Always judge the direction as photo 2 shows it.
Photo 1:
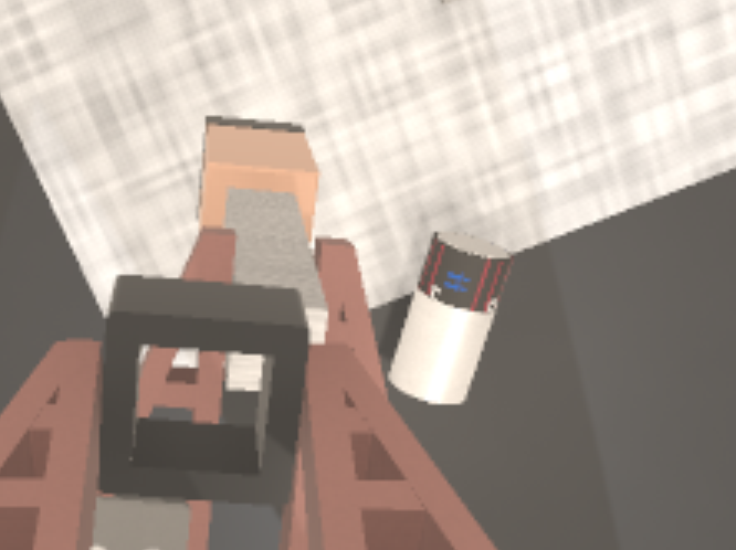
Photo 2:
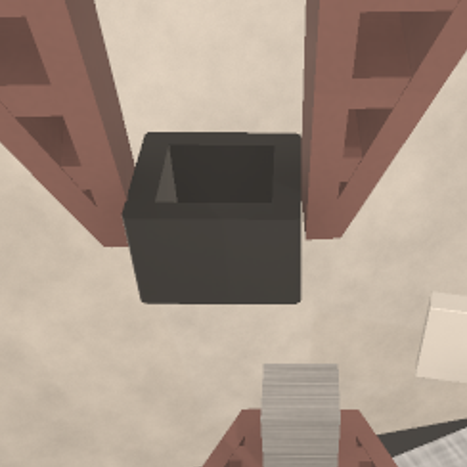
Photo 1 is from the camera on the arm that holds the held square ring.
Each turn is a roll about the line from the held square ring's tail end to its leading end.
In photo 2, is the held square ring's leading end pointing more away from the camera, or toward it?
away
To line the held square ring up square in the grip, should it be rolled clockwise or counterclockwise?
counterclockwise
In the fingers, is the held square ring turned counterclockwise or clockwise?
clockwise
